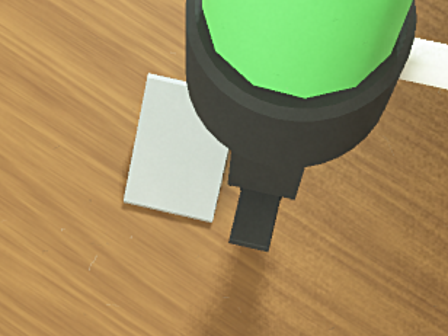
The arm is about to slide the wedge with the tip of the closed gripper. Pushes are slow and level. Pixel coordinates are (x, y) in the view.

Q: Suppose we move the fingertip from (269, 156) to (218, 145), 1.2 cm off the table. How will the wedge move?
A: It slides along with almost no turn.
